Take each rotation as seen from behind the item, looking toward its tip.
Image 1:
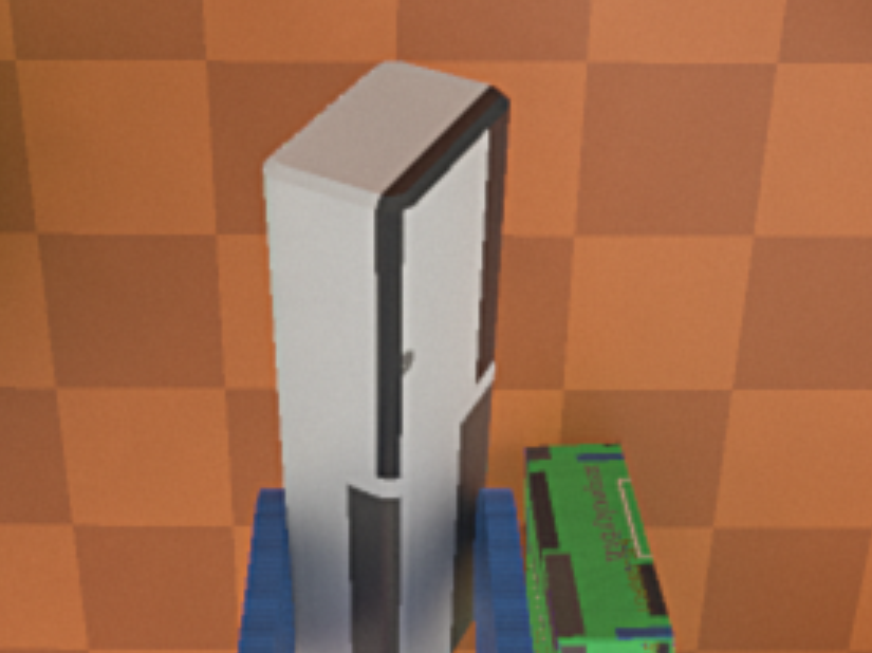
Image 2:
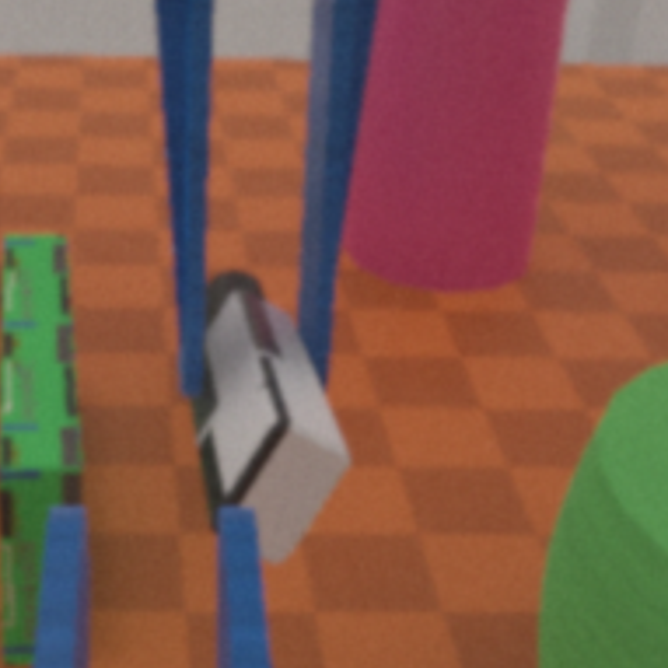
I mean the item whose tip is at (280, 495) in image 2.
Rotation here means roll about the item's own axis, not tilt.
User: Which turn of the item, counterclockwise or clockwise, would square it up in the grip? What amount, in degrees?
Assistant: 29° clockwise
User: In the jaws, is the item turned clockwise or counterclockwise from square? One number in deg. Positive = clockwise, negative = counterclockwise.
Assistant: -29
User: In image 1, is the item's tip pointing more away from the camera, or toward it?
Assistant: Toward
